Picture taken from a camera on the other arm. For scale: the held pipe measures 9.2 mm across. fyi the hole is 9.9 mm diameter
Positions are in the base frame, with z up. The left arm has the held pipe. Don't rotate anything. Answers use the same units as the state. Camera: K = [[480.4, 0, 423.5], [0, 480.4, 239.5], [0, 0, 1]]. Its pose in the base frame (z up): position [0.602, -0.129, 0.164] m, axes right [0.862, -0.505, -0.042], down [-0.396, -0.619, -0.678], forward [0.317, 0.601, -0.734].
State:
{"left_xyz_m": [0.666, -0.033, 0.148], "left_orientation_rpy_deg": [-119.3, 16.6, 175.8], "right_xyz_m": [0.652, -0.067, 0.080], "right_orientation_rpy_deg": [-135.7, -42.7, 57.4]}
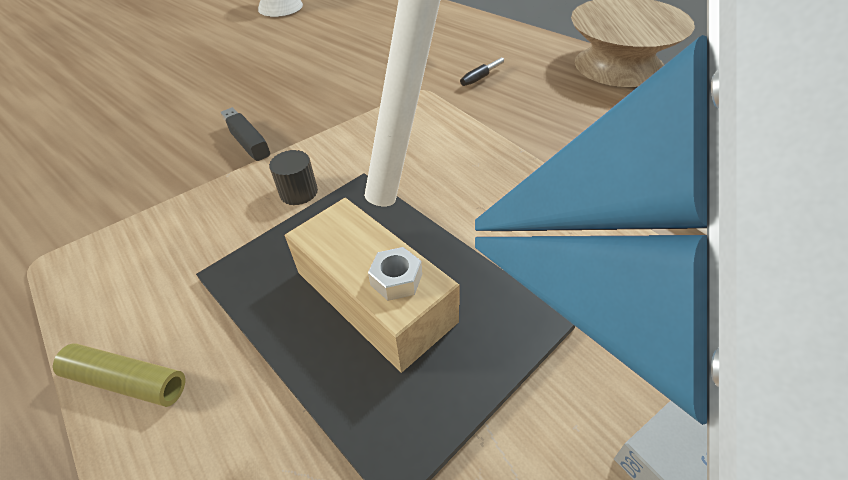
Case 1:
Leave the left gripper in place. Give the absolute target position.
[0.666, -0.033, 0.148]
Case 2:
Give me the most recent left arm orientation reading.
[-119.3, 16.6, 175.8]
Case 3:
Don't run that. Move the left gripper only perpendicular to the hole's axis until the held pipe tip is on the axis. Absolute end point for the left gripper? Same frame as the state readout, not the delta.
[0.668, -0.033, 0.148]
